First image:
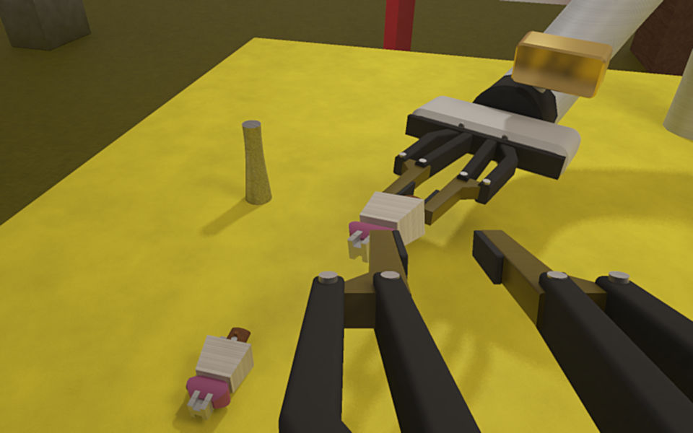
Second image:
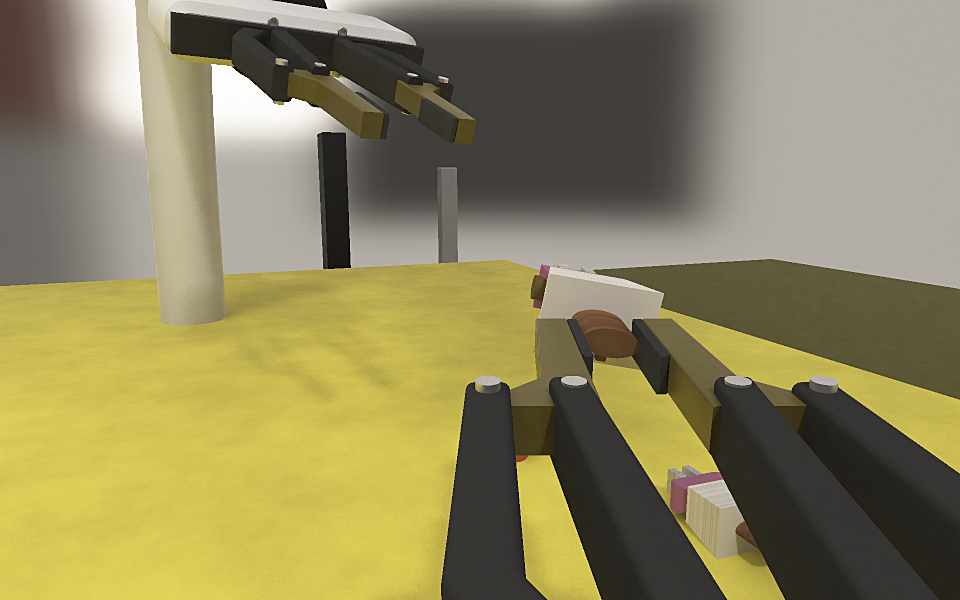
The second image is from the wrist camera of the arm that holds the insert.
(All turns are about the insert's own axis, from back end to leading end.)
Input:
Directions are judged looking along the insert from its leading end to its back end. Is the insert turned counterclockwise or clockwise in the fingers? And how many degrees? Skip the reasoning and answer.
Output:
Counterclockwise, 10.3 degrees
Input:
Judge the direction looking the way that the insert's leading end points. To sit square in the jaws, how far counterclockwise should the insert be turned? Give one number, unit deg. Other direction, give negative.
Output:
+10.3
